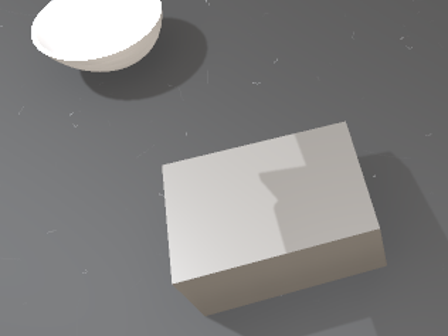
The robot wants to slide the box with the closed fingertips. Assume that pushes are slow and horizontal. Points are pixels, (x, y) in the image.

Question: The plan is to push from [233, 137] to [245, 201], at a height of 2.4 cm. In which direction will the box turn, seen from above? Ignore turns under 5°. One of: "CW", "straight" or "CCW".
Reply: CCW
